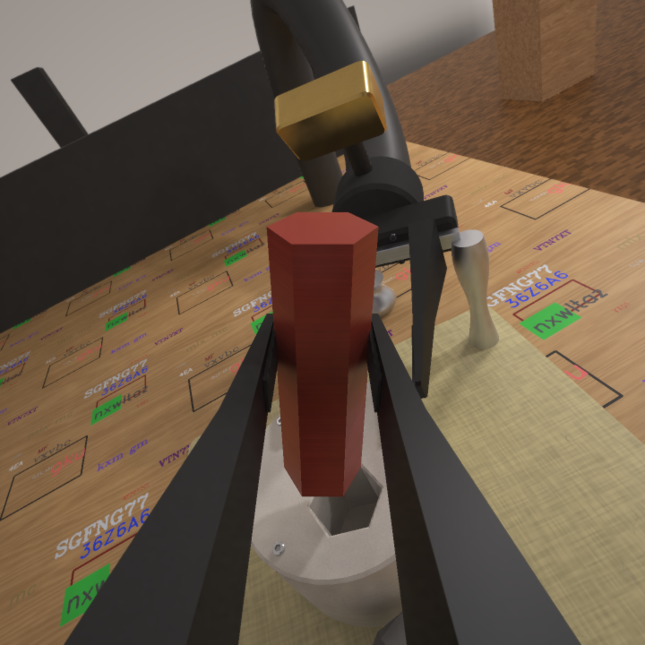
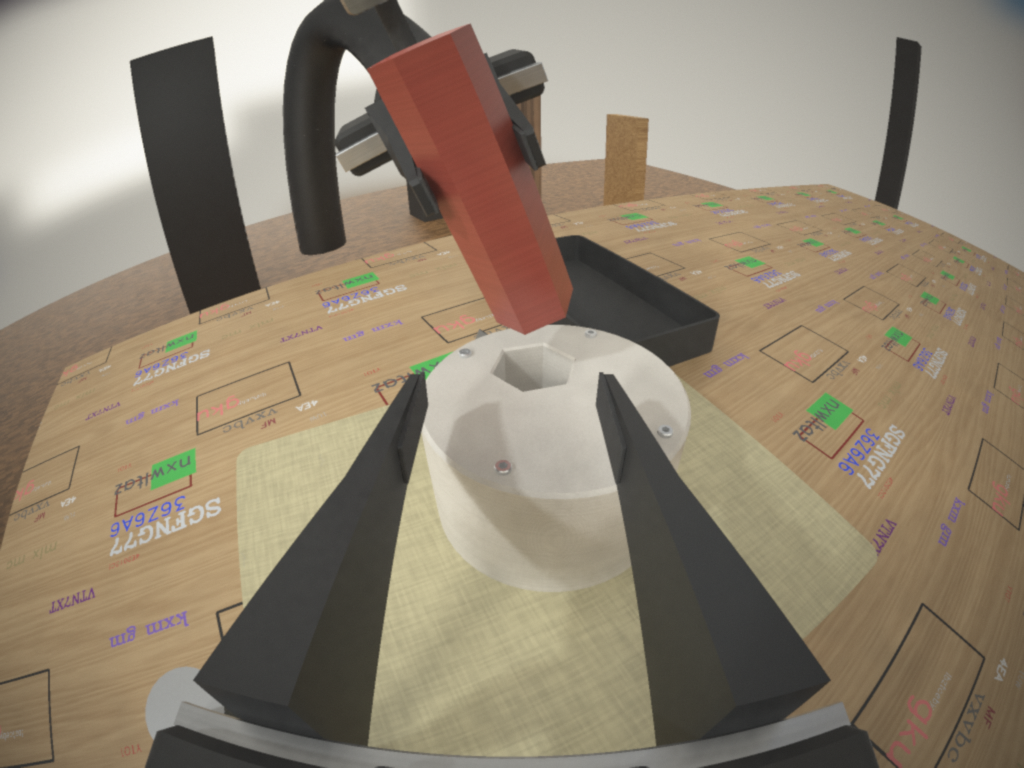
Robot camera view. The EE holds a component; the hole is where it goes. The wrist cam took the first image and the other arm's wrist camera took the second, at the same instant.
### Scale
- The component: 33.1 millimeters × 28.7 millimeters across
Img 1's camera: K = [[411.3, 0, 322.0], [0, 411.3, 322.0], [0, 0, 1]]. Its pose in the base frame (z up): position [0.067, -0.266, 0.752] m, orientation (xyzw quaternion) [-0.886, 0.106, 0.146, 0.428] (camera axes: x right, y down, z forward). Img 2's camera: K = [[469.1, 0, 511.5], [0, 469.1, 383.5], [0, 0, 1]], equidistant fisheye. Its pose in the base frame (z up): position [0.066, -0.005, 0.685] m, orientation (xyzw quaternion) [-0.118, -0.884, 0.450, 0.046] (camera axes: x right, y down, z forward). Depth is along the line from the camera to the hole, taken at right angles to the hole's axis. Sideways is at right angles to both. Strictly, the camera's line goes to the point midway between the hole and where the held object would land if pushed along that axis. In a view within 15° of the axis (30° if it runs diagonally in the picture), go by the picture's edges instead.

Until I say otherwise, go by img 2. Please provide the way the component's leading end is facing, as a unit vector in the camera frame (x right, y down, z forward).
[0.34, 0.63, 0.70]
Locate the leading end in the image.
(534, 305)
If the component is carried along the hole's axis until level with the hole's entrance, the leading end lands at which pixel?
(534, 364)
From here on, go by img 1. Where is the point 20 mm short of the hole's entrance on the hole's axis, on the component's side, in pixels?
(330, 475)
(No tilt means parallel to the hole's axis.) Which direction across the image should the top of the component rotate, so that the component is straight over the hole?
Left
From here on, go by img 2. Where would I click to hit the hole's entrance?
(533, 365)
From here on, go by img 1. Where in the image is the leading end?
(322, 467)
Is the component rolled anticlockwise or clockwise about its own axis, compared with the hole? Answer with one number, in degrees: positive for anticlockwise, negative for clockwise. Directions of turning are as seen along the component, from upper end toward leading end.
-2
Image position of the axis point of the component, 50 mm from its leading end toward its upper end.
(322, 376)
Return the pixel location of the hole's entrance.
(344, 496)
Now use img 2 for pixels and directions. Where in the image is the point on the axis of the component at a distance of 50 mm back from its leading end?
(488, 197)
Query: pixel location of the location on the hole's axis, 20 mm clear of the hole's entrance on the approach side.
(533, 324)
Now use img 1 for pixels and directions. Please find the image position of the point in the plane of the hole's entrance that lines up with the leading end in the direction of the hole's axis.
(343, 498)
